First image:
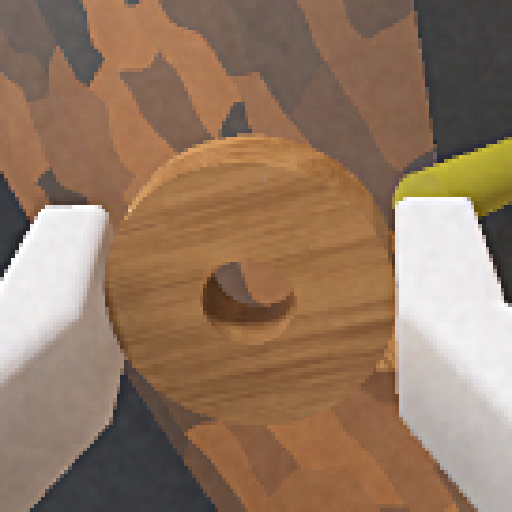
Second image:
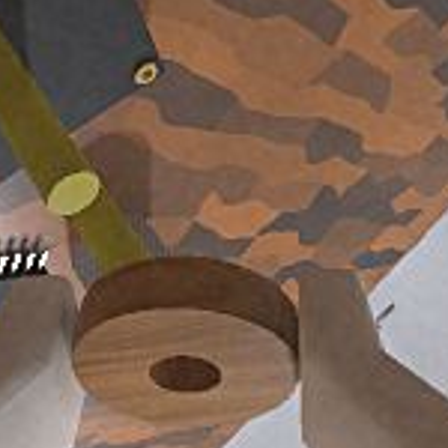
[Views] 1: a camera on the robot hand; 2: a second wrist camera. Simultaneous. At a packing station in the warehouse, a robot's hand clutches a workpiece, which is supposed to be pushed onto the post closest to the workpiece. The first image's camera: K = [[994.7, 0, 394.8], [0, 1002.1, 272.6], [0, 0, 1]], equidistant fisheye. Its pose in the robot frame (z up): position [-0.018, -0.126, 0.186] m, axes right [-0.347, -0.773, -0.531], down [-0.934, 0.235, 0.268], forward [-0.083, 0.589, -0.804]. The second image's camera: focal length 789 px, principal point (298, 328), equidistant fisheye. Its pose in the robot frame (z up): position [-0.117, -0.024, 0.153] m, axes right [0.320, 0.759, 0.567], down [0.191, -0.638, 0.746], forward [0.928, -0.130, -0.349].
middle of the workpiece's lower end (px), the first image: (256, 266)
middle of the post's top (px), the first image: (422, 206)
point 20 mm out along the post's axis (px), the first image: (335, 243)
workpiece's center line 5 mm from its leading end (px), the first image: (251, 287)
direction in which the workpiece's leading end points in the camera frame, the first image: [-0.02, -0.45, 0.89]
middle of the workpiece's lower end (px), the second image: (188, 324)
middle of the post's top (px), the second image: (73, 194)
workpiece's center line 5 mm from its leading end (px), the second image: (186, 354)
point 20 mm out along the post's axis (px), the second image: (132, 285)
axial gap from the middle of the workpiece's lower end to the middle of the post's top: 30.2 mm
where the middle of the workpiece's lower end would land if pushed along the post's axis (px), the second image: (92, 181)
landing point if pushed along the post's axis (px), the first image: (400, 207)
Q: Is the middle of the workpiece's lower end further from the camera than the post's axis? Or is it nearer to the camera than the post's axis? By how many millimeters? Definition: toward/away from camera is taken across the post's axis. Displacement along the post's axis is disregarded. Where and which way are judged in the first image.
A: further, 3.4 mm
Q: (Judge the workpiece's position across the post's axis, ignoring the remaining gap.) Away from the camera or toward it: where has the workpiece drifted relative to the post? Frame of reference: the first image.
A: Away from it
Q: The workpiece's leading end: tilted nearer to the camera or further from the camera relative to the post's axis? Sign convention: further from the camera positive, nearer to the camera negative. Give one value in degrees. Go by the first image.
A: +26.9
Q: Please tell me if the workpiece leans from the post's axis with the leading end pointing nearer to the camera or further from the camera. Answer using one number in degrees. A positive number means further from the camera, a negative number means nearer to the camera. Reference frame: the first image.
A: +26.9
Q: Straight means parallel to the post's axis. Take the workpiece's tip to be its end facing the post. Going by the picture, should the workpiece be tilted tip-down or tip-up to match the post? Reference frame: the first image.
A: tip-down
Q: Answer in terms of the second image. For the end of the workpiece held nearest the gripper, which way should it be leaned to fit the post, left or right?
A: right
